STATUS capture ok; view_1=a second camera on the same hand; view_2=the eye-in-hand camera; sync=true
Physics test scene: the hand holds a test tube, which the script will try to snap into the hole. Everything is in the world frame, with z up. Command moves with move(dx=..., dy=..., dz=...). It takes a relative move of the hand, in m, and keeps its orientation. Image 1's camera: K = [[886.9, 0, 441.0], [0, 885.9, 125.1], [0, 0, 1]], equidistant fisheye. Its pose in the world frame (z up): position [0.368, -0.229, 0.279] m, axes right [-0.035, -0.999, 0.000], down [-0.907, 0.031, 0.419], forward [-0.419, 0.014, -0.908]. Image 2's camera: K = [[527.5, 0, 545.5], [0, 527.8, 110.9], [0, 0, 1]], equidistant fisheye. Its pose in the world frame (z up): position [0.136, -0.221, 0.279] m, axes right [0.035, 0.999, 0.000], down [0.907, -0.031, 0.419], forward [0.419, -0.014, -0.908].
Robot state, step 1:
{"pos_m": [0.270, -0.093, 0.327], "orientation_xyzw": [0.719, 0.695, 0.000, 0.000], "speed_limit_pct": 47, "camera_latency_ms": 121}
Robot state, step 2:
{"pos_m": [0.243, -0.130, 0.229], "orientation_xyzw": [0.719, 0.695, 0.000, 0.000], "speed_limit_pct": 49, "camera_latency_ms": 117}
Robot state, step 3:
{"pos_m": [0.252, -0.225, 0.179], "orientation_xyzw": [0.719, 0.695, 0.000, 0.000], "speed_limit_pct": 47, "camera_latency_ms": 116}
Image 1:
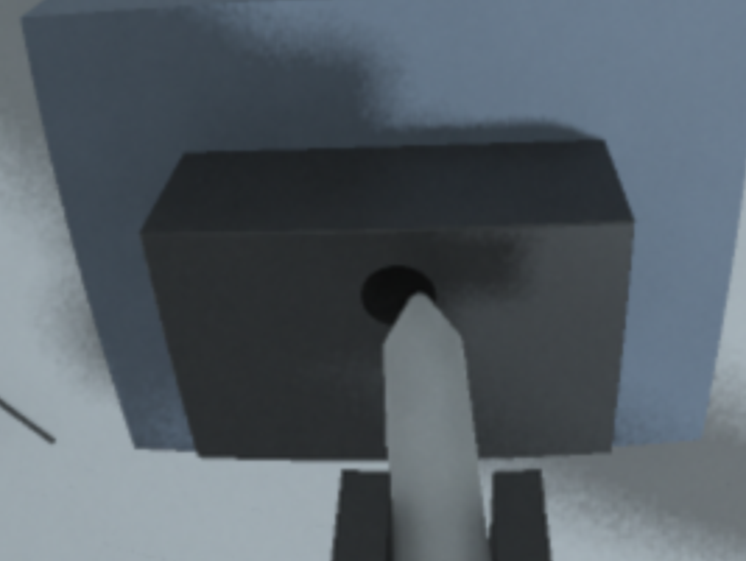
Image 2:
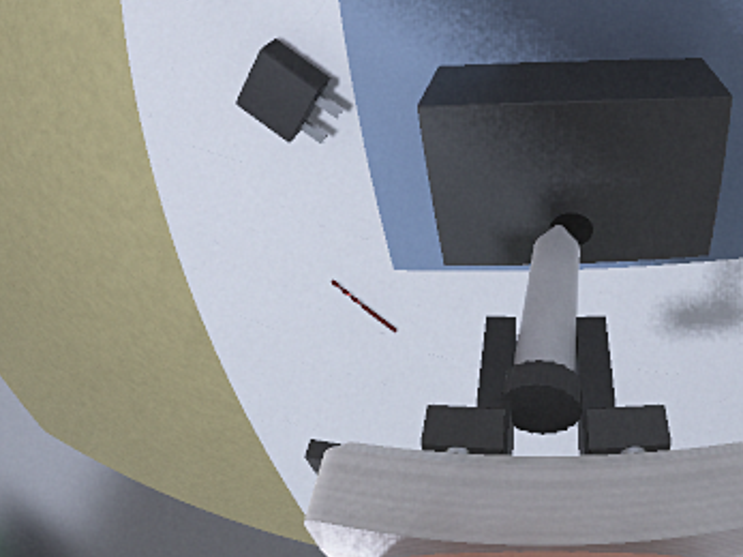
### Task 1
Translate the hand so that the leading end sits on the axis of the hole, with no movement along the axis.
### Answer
move(dx=0.001, dy=0.004, dz=0.000)
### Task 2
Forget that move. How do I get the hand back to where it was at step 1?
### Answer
move(dx=0.018, dy=0.132, dz=0.148)
